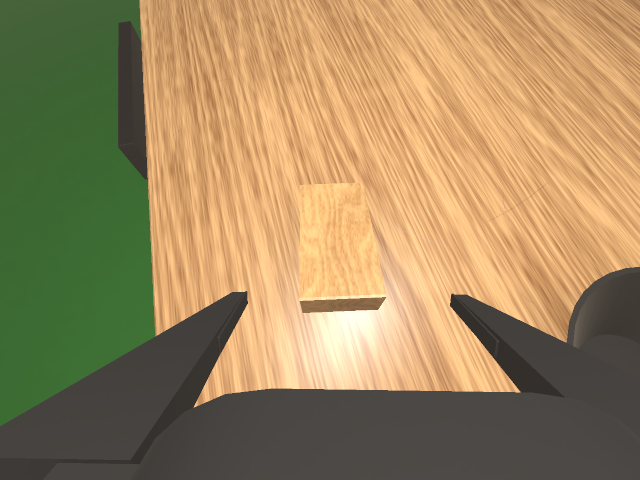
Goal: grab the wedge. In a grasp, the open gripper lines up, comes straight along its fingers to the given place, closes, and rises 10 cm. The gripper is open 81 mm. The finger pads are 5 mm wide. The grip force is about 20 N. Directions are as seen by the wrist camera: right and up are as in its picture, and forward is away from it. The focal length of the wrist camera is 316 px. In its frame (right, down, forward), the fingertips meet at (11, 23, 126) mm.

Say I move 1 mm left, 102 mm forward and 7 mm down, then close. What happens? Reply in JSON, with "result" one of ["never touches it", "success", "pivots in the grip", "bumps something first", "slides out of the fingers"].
{"result": "success"}
